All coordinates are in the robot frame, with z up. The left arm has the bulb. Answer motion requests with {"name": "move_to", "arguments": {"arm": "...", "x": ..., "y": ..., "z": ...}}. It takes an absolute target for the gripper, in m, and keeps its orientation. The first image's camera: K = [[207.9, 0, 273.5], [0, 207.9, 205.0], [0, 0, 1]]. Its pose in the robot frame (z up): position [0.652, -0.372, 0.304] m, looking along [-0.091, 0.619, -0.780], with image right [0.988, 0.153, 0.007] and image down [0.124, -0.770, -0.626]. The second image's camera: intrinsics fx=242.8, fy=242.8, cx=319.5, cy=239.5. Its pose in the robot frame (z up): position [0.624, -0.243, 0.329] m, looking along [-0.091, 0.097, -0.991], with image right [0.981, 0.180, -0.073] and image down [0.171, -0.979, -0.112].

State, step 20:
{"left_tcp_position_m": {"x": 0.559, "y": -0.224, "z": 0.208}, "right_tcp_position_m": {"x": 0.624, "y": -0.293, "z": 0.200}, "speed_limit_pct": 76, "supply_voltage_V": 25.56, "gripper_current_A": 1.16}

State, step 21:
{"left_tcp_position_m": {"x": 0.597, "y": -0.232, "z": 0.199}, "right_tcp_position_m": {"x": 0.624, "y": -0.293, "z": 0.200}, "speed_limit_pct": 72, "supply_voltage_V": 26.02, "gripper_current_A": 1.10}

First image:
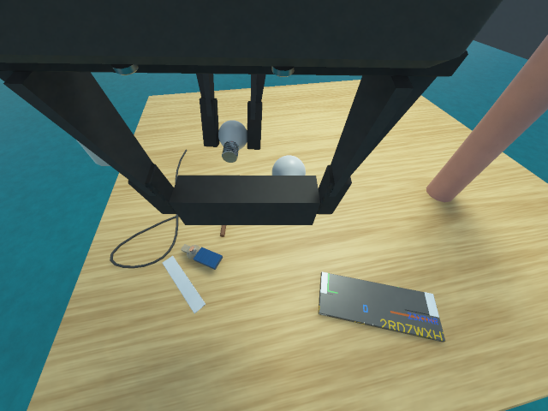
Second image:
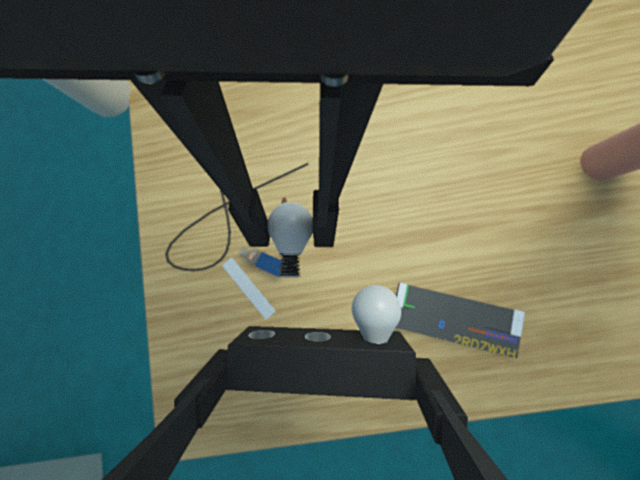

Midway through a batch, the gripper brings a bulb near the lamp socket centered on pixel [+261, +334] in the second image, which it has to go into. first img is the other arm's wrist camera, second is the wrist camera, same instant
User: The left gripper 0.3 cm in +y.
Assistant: {"name": "move_to", "arguments": {"arm": "left", "x": 0.597, "y": -0.229, "z": 0.199}}
